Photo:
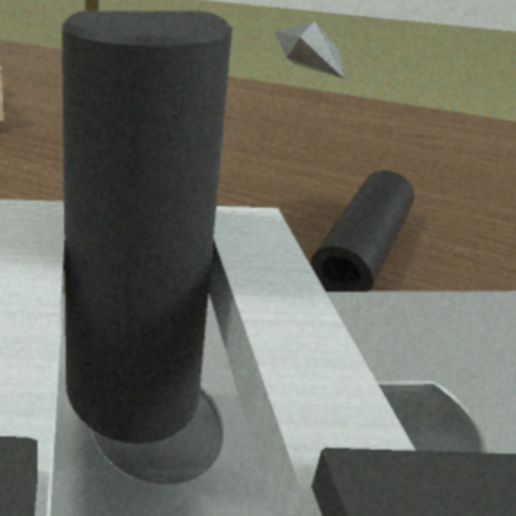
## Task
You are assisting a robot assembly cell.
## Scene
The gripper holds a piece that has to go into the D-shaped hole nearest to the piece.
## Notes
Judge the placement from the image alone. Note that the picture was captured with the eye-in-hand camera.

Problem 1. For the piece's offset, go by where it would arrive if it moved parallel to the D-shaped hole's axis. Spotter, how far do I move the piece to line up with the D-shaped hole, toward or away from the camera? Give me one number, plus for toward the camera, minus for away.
-1.2 mm
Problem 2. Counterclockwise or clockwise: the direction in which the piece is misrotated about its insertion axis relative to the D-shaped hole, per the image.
clockwise
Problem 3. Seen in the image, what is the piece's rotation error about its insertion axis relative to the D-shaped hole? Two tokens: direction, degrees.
clockwise 2
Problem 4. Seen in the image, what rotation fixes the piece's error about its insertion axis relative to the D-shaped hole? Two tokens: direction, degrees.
anticlockwise 2
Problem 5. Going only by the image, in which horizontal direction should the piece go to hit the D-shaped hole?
Rightward
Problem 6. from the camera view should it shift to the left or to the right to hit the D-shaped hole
to the right
